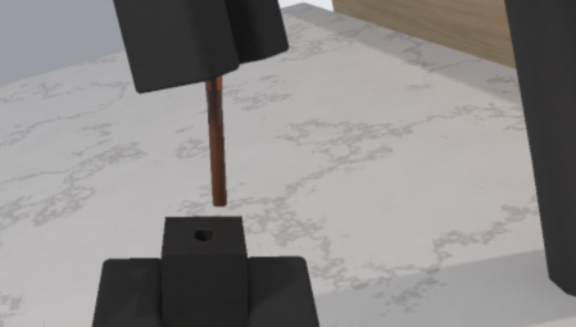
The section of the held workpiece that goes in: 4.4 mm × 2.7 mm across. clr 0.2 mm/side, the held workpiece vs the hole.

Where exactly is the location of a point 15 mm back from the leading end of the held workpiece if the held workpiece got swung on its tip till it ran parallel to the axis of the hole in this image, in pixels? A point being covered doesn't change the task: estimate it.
(218, 122)
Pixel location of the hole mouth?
(203, 234)
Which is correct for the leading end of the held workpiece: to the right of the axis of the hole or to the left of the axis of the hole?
right
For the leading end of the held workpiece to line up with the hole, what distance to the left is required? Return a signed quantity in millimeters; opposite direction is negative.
2.8
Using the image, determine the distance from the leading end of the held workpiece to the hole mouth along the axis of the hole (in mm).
1.9 mm
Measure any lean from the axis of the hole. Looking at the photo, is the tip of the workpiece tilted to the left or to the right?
To the right.
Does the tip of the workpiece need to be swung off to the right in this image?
No.
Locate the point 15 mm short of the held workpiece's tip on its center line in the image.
(215, 122)
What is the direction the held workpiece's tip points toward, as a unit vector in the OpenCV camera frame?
[0.06, 0.97, 0.22]
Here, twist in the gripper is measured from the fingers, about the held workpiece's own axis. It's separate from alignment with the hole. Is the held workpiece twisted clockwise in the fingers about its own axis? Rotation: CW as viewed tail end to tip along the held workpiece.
no
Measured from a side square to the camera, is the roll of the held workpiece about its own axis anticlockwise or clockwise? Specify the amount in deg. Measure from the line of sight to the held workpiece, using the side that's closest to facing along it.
0°
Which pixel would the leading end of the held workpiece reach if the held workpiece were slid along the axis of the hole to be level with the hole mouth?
(219, 212)
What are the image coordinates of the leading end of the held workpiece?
(219, 202)
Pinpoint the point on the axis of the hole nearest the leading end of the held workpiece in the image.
(203, 224)
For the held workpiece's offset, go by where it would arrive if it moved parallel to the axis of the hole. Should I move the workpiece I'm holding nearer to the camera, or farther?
I should move it nearer.
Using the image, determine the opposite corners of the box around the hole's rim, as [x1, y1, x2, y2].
[194, 228, 212, 240]
